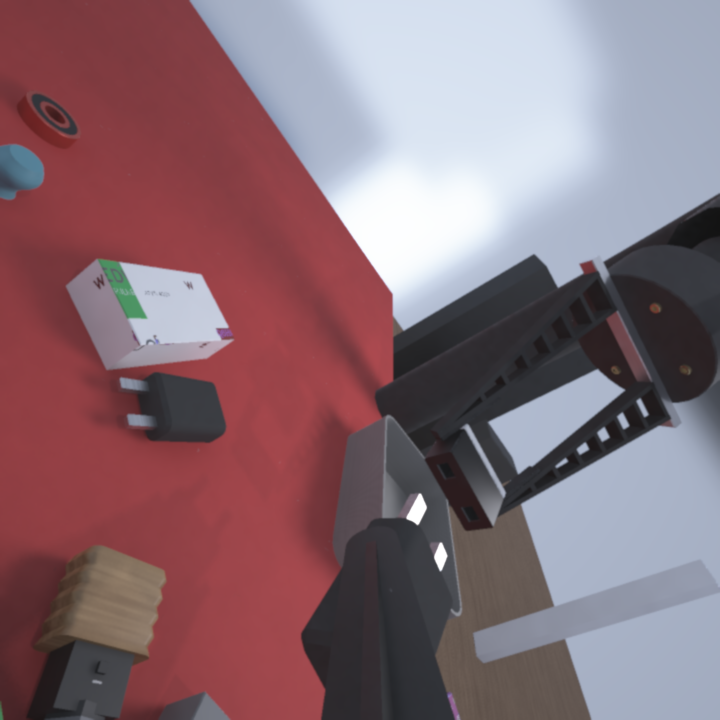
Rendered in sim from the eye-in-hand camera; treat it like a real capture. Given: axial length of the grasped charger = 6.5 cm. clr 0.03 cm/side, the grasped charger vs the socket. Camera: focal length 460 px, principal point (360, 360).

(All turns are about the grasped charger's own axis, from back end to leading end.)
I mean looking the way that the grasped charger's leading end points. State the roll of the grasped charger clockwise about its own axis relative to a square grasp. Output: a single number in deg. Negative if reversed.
-6
